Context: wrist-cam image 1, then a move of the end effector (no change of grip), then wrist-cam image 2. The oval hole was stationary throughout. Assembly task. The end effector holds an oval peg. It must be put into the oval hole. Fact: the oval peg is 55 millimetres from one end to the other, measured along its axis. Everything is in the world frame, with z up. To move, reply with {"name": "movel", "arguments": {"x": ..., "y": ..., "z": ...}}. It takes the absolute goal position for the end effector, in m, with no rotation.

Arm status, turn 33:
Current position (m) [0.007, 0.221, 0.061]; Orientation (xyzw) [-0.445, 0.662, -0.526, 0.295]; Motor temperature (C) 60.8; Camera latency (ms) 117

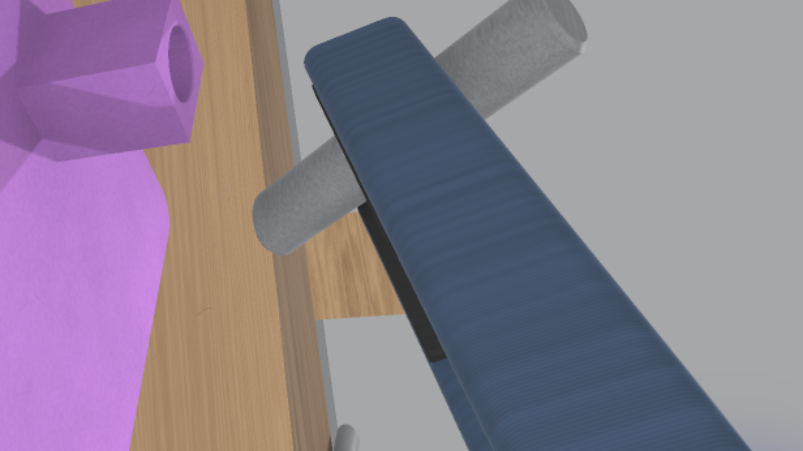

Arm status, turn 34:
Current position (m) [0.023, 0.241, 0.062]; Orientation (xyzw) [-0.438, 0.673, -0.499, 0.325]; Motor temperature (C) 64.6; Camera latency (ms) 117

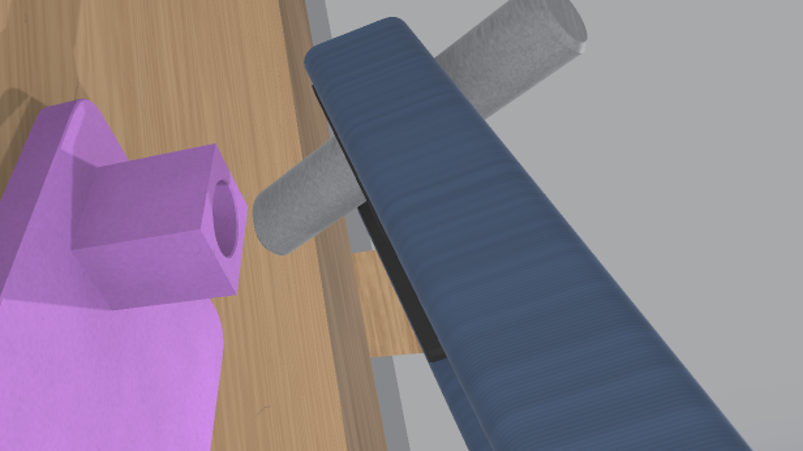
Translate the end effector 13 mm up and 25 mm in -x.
{"name": "movel", "arguments": {"x": -0.002, "y": 0.241, "z": 0.075}}

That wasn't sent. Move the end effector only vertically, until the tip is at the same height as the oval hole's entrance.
{"name": "movel", "arguments": {"x": 0.023, "y": 0.241, "z": 0.054}}

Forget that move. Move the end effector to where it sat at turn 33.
{"name": "movel", "arguments": {"x": 0.007, "y": 0.221, "z": 0.061}}
